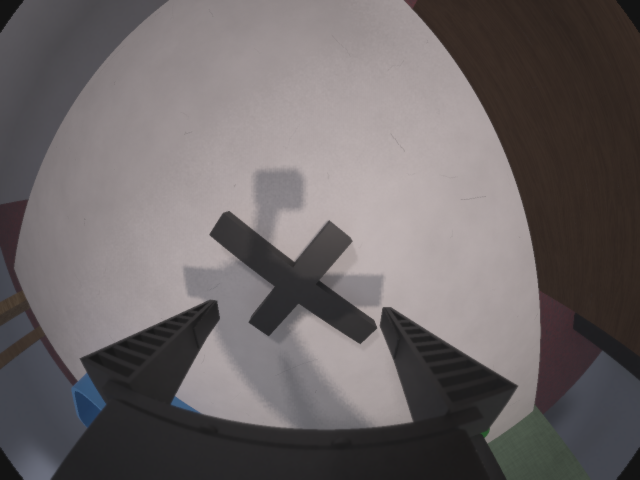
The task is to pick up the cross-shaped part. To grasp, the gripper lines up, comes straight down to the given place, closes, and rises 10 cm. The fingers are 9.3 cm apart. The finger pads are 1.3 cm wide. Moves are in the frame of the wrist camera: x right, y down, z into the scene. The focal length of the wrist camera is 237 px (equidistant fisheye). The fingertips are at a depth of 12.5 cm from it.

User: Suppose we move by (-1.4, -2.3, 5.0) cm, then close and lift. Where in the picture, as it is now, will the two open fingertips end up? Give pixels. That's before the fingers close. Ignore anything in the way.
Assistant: (227, 262) and (347, 266)

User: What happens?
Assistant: It's held firmly, and lifts cleanly.

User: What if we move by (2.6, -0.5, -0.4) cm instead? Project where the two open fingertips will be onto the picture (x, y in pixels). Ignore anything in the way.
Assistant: (258, 306) and (425, 307)

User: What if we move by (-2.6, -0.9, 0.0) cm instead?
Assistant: (181, 291) and (335, 302)

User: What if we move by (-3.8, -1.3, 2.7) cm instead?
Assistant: (186, 277) and (313, 285)

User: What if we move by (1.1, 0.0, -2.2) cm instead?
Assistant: (221, 323) and (413, 328)
